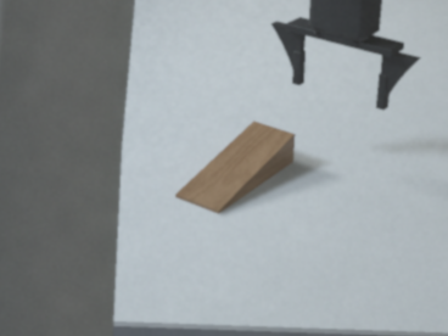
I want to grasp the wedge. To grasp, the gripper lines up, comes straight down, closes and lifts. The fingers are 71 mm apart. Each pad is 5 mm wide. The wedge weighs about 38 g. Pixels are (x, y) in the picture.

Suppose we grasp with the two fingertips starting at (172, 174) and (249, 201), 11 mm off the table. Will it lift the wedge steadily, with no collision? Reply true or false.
false
